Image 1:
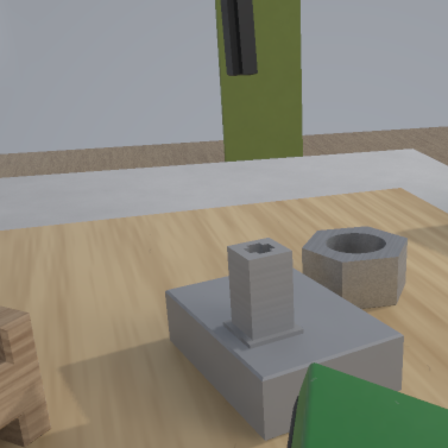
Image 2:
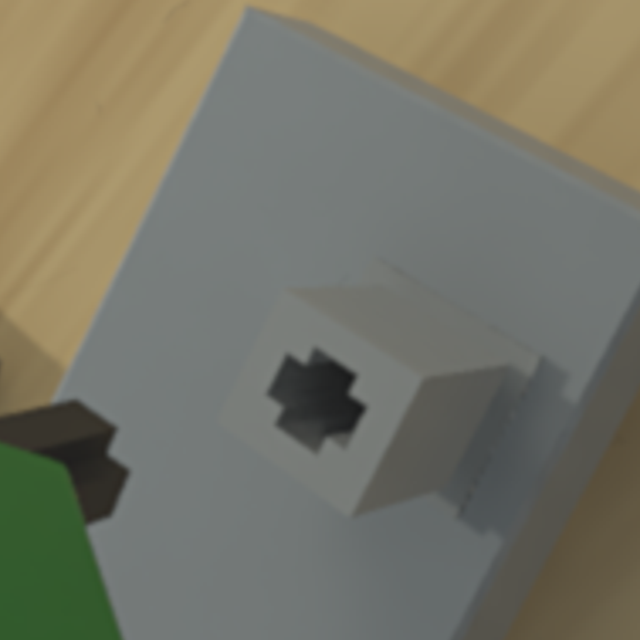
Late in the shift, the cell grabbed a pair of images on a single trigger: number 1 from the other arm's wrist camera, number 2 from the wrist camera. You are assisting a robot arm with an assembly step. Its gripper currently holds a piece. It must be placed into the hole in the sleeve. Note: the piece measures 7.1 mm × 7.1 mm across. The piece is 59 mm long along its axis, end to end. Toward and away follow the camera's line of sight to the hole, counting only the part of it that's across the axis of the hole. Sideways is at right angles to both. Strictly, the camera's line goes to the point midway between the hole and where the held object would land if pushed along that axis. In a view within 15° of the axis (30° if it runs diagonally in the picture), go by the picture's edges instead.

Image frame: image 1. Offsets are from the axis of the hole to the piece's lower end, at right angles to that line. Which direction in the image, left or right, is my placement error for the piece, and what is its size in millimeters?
Left, 2.3 mm
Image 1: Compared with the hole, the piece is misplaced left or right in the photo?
Left
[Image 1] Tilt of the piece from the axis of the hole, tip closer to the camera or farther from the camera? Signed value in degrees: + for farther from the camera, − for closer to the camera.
-3
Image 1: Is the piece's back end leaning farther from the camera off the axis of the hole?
Yes
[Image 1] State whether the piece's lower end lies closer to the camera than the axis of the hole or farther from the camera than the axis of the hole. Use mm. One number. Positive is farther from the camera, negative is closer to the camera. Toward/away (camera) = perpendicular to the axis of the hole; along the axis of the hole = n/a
-2.5
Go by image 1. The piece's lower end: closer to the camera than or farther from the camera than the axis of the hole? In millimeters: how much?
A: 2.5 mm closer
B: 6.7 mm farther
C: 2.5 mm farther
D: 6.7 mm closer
A
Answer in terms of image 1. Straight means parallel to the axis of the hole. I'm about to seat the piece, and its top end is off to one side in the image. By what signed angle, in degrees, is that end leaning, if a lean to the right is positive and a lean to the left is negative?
-2°
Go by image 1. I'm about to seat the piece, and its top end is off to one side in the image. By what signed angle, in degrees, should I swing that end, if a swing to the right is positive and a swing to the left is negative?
2°
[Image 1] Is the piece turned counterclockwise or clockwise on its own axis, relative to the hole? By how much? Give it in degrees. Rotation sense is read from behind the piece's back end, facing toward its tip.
2° counterclockwise
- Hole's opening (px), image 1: [259, 248]
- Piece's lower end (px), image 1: [242, 75]
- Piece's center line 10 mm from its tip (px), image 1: [239, 33]
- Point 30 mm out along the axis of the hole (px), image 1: [254, 143]
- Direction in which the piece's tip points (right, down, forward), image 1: [0.04, 0.94, 0.34]
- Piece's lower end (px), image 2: [79, 460]
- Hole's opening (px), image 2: [315, 400]
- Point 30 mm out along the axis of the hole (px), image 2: [158, 426]
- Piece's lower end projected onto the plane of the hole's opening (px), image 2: [354, 410]
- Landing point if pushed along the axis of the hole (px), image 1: [251, 251]
